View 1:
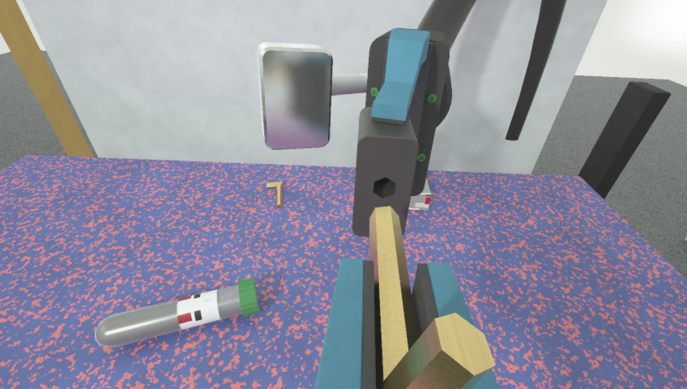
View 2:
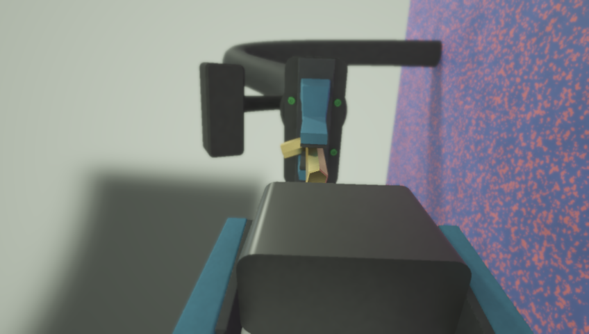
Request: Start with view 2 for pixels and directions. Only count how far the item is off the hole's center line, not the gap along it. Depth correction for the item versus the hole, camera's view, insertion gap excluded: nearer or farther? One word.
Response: farther
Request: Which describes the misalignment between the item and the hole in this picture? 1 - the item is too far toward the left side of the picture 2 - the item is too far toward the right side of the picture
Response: 1
